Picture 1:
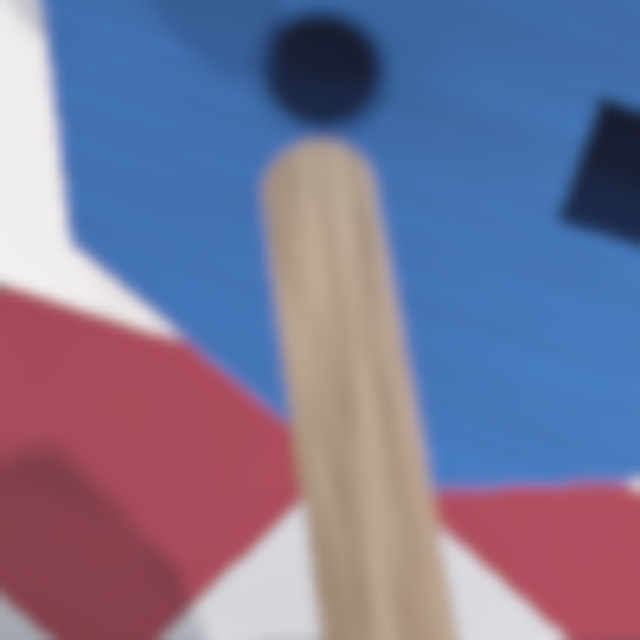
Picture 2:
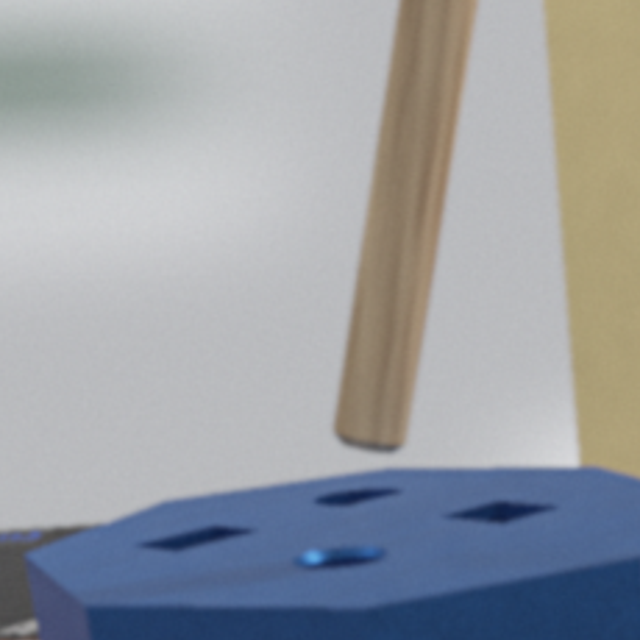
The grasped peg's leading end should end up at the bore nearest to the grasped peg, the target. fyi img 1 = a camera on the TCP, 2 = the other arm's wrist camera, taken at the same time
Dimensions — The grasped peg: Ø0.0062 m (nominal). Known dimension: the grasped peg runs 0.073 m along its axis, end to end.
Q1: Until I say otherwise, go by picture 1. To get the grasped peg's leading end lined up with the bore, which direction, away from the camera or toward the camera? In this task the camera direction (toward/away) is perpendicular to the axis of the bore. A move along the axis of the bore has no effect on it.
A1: Toward
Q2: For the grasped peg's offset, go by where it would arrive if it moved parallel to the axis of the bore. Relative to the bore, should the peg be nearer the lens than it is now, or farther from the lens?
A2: Nearer
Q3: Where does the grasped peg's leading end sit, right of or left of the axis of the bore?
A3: Right
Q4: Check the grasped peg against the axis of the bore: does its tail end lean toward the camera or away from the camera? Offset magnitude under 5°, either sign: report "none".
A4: Away
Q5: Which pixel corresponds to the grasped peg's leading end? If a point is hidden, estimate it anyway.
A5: (316, 180)
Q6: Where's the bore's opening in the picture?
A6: (320, 74)
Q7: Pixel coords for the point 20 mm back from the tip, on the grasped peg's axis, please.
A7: (348, 381)
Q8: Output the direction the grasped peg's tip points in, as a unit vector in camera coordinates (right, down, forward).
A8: [-0.10, -0.44, 0.89]
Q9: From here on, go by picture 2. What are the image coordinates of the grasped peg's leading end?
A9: (367, 448)
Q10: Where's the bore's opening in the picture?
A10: (340, 557)
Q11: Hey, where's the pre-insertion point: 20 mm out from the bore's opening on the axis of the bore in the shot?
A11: (312, 320)
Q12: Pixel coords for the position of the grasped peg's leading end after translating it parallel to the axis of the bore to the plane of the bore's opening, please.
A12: (379, 556)
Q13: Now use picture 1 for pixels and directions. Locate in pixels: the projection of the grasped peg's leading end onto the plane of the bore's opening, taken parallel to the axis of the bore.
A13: (331, 130)
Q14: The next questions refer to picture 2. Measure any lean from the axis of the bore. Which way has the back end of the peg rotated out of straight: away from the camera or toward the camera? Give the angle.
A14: Away from the camera, 2°
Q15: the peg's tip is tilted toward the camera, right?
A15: yes
